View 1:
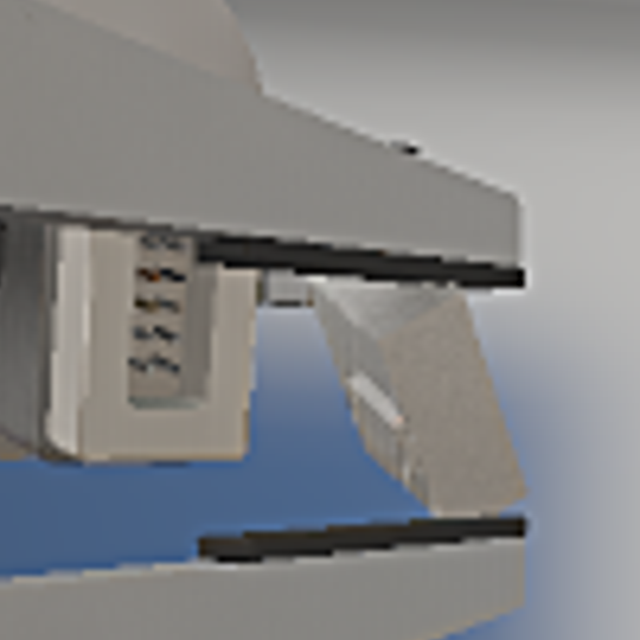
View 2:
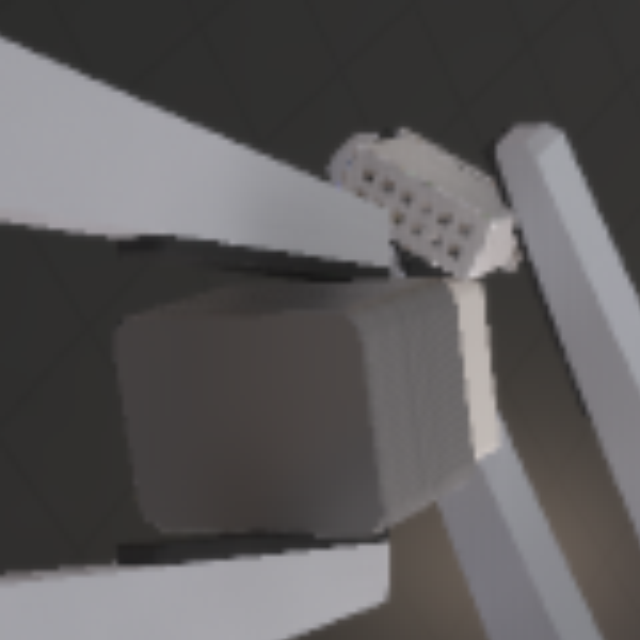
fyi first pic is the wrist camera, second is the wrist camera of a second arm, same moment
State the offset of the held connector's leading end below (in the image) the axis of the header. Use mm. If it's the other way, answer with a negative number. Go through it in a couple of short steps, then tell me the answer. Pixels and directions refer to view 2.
Leading end at (411, 213), header at (380, 366)
Gap along the axis ≈ 11.8 mm
Pushed straight in, it lands at (350, 229)
Its miss has a component of 139.6 px up in the image
Scale that way ≈ 10.05 px/mm
Offset = 139.6 / 10.05 = 13.9 mm
Answer: -13.9

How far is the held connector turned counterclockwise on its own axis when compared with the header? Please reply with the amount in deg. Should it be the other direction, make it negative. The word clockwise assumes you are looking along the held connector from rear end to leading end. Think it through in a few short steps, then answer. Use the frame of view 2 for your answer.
Across its leading end, its midline runs from (397, 244) to (425, 181)
Matched to the header, that would run from (414, 248) to (408, 177)
So it's rolled about 31° counterclockwise
Answer: 31

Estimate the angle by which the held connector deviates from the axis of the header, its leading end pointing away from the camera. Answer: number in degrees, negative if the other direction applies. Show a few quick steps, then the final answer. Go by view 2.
Leading end at (411, 213)
10 mm back along its center line: (441, 204)
If it were straight, that would be at (458, 200)
The difference has a component of 16.5 px farther from the camera
At about 7.46 px/mm, that's 16.5 / 7.46 = 2.2 mm
Its rear end leans asin(2.2 / 10) = 13° that way, so its leading end points closer to the camera
Answer: -13

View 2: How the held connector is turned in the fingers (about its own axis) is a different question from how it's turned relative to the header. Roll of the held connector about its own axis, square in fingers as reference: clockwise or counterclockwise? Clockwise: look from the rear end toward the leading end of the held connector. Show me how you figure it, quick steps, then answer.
Across its leading end, its midline runs from (397, 244) to (425, 181)
Square in the fingers, that would run from (413, 248) to (409, 177)
So it's rolled about 31° counterclockwise
Answer: Counterclockwise
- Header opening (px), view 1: (175, 295)
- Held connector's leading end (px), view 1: (370, 343)
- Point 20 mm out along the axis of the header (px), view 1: (272, 329)
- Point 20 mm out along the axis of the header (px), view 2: (476, 327)
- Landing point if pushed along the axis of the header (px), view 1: (309, 323)

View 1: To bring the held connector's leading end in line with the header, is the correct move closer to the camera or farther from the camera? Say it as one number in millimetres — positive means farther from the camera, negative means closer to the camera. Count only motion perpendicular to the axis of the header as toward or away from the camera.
-13.9
